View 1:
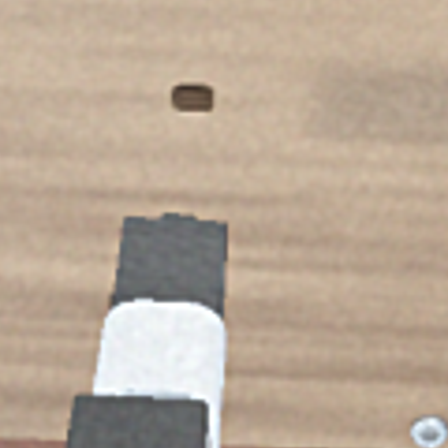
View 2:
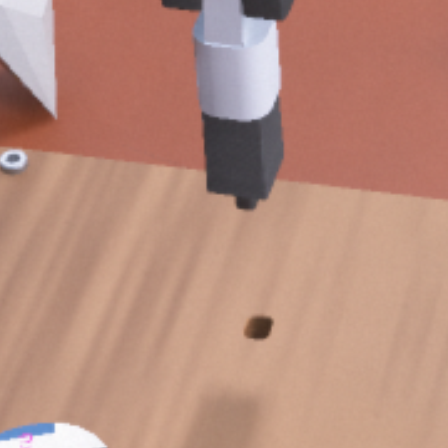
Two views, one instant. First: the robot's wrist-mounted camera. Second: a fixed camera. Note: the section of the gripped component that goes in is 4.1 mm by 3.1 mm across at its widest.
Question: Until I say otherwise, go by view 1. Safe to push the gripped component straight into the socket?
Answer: Yes. It's lined up and straight, so guide it straight in.
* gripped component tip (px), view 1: (178, 225)
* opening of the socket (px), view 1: (193, 99)
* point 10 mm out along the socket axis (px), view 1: (187, 148)
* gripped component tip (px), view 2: (248, 201)
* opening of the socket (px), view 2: (258, 327)
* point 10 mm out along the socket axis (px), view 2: (254, 275)
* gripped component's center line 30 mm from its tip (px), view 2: (235, 33)
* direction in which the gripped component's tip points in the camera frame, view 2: [0.09, 0.85, 0.51]
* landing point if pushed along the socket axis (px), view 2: (258, 327)
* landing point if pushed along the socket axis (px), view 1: (193, 99)
